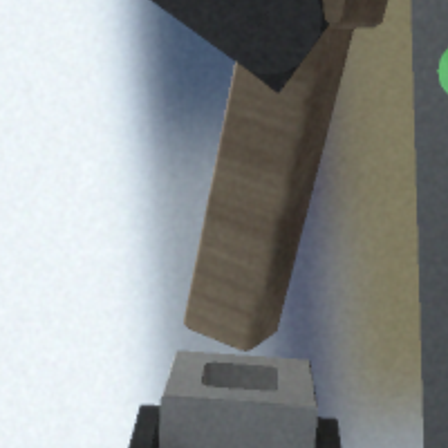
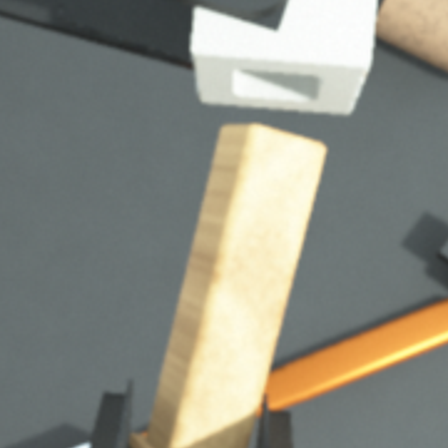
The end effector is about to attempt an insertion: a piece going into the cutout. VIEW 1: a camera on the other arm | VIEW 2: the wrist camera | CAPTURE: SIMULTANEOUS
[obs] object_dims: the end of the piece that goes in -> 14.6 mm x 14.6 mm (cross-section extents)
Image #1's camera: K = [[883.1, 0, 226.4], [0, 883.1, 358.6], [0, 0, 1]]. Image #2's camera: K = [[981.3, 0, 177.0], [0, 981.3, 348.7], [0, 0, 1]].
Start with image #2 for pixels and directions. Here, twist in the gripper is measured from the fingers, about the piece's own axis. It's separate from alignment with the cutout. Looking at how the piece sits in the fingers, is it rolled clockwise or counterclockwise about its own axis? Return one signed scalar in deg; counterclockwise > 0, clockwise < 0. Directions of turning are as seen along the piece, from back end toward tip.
-21
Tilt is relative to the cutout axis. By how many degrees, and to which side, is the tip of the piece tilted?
9° to the right
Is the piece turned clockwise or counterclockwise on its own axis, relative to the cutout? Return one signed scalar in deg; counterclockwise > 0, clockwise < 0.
-24
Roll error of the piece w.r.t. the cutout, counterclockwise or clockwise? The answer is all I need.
clockwise
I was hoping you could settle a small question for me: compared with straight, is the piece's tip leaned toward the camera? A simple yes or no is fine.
Yes
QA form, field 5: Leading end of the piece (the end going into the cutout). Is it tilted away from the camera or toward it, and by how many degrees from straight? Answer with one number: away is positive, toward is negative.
-8°
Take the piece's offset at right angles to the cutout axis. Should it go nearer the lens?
No
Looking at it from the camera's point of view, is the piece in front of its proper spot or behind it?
front
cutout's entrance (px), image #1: [241, 376]
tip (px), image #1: [230, 329]
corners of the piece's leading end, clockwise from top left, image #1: [182, 326], [216, 307], [276, 331], [246, 352]
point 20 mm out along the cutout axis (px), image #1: [248, 273]
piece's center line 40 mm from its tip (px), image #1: [278, 118]
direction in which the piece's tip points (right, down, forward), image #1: [-0.20, 0.88, 0.44]
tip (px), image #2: [273, 134]
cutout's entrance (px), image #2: [276, 86]
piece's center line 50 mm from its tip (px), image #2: [202, 418]
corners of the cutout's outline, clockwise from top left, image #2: [233, 68], [324, 75], [317, 101], [233, 95]
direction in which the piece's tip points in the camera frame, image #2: [0.24, -0.96, -0.13]
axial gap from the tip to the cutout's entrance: 9.1 mm
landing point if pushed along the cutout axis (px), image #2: [278, 81]
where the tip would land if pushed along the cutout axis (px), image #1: [227, 374]
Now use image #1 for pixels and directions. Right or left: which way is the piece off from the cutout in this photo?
It's off to the left.
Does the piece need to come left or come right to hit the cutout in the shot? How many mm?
Right, 2.7 mm
